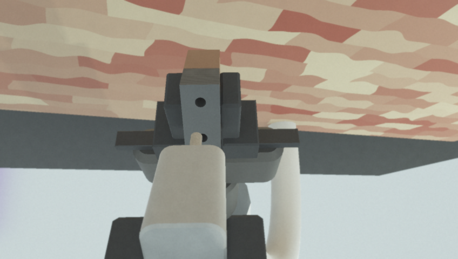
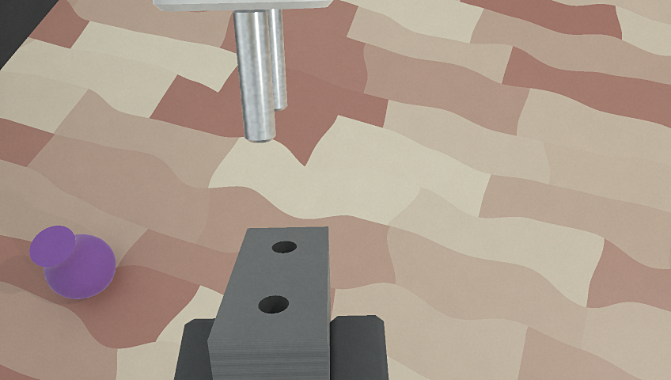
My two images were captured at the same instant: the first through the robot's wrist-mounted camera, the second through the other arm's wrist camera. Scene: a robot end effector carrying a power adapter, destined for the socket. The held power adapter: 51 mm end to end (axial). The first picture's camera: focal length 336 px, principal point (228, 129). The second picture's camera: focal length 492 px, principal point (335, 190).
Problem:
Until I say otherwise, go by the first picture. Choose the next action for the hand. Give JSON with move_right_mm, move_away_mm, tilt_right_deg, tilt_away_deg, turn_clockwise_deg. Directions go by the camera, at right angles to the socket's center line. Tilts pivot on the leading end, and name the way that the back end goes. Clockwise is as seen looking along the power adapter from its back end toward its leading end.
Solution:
{"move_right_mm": 0.0, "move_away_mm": 0.0, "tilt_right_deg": 0, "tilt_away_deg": 0, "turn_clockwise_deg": 0}
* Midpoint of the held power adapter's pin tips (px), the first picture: (197, 156)
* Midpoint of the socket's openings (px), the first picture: (201, 120)
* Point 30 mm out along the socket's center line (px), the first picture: (197, 160)
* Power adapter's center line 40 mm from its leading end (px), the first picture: (189, 239)
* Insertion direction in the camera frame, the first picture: [-0.02, -0.53, 0.84]
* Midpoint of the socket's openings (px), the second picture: (279, 272)
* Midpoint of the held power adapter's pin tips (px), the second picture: (268, 122)
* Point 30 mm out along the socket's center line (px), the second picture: (267, 105)
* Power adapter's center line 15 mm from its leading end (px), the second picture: (261, 21)
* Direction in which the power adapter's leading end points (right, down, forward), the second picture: [0.02, 0.93, 0.38]
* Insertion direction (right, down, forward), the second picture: [0.02, 0.93, 0.38]
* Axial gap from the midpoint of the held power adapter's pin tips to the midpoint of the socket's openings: 27.3 mm
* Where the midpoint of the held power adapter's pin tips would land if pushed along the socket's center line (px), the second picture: (279, 272)
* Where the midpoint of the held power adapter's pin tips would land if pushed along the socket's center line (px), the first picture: (201, 120)
